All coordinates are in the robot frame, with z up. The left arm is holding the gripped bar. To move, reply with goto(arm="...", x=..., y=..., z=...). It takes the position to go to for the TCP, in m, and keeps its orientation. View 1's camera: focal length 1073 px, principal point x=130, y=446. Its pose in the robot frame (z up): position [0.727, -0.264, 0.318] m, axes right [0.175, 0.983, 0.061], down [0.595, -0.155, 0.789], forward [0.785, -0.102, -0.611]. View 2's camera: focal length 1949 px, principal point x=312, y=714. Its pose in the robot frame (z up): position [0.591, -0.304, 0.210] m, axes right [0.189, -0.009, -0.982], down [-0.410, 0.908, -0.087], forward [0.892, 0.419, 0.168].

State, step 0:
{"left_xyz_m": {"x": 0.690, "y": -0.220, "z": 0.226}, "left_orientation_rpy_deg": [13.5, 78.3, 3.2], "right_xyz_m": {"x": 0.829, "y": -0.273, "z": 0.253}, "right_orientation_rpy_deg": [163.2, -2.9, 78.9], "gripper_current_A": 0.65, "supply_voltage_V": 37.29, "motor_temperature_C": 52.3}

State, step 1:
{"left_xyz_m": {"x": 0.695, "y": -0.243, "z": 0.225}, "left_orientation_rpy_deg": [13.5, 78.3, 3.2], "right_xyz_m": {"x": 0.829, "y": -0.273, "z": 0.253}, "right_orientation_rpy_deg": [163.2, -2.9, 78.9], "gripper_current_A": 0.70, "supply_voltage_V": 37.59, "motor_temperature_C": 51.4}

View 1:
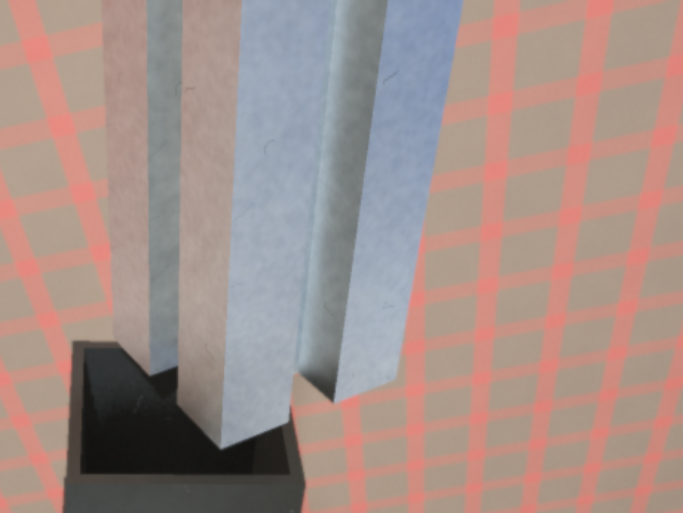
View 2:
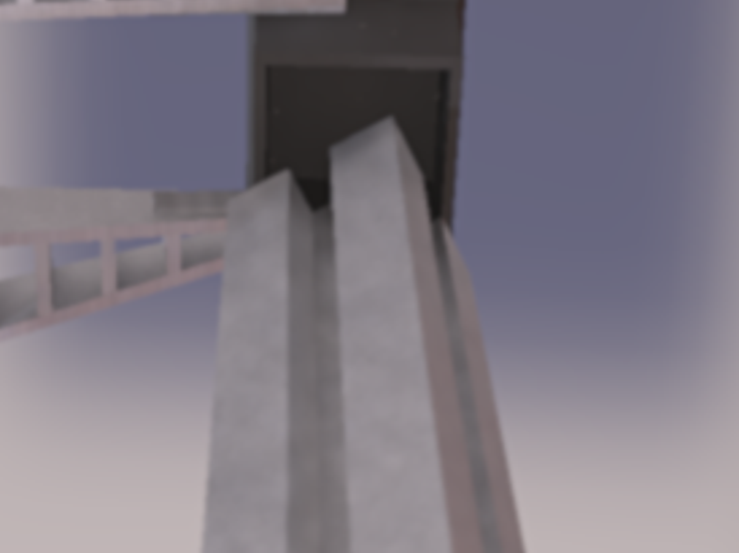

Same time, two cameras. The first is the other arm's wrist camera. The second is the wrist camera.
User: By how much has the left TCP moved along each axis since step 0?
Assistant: {"x": 0.005, "y": -0.023, "z": -0.001}
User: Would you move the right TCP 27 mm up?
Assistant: goto(arm="right", x=0.829, y=-0.273, z=0.280)
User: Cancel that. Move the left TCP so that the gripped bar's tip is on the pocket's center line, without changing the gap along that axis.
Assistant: goto(arm="left", x=0.694, y=-0.249, z=0.224)
